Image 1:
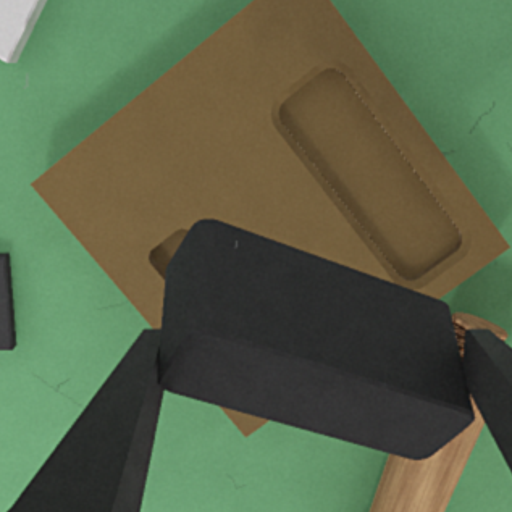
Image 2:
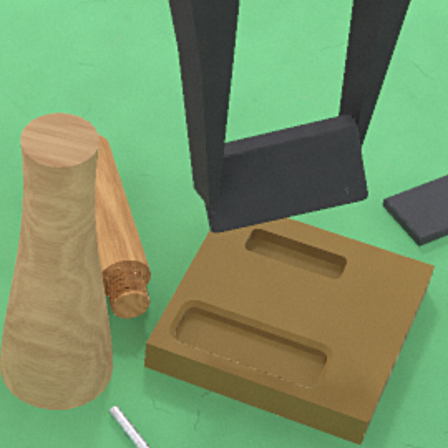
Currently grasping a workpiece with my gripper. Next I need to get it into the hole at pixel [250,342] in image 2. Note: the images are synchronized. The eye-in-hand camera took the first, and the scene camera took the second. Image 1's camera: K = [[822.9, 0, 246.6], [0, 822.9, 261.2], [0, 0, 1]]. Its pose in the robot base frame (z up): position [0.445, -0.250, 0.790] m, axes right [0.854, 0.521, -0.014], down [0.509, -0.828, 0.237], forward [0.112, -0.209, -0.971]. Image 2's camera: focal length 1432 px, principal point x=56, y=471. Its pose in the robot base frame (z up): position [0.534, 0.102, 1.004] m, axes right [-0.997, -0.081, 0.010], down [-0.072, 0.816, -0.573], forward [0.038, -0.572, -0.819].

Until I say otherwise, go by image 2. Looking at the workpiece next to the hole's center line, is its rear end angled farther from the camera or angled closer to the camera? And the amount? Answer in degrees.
25 deg farther
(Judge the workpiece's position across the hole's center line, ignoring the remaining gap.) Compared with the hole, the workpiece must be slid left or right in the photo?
Left
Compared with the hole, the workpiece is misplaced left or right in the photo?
Right
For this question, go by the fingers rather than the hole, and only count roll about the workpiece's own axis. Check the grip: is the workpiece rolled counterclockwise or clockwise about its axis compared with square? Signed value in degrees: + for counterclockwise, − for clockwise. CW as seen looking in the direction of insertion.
-27
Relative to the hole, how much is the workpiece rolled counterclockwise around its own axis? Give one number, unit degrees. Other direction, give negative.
25
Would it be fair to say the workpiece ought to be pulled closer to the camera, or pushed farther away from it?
pulled
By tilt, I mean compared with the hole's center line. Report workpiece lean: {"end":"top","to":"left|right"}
{"end":"top","to":"left"}
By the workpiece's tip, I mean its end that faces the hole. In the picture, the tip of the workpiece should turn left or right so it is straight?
left
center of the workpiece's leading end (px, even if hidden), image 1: x=311, y=289
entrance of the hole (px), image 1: x=373, y=178
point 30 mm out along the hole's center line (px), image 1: x=391, y=197
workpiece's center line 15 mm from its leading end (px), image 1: x=316, y=348
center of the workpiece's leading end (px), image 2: x=287, y=210
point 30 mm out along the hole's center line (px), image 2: x=260, y=290
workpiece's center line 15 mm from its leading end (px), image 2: x=280, y=170
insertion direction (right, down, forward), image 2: [-0.01, 0.57, 0.82]
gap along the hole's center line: 49.0 mm
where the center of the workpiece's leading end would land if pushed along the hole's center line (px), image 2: x=270, y=299
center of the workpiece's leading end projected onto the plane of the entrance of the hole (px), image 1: x=299, y=238
